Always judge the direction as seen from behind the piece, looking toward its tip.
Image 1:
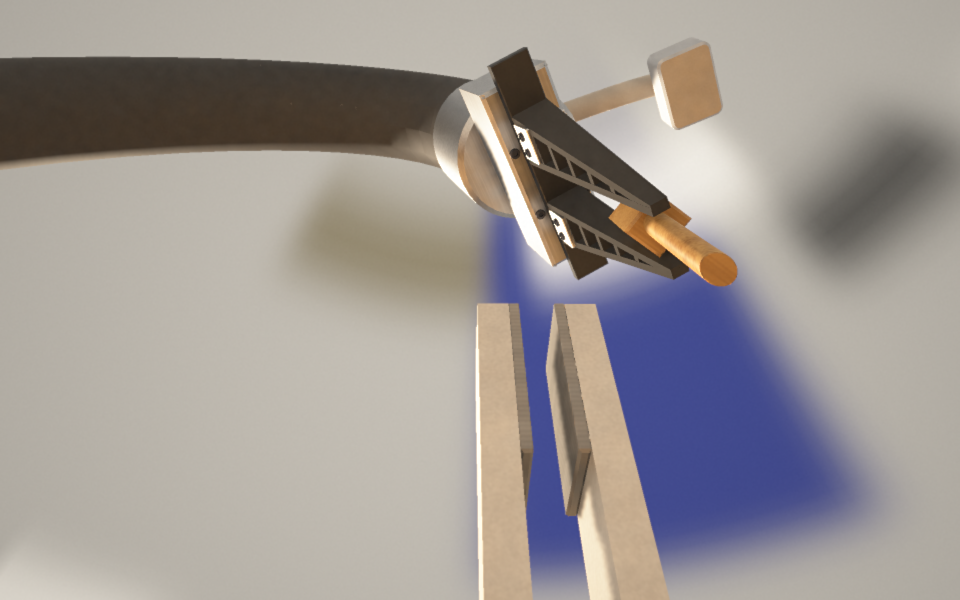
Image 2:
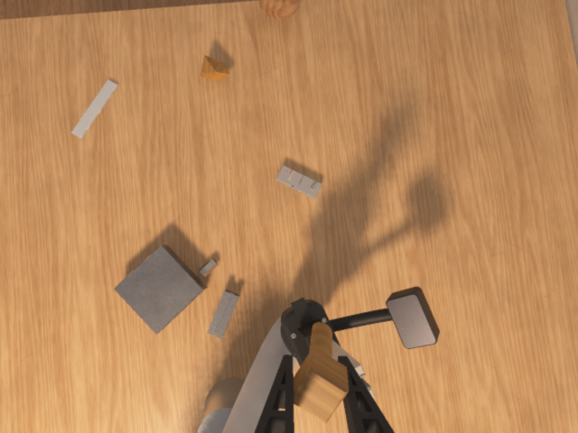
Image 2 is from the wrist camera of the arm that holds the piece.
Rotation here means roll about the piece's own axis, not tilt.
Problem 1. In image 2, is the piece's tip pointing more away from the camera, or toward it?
Away
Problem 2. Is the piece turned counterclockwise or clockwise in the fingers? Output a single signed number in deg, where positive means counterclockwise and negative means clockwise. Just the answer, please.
-30
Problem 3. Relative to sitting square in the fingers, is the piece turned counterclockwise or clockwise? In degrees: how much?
Clockwise, 30°
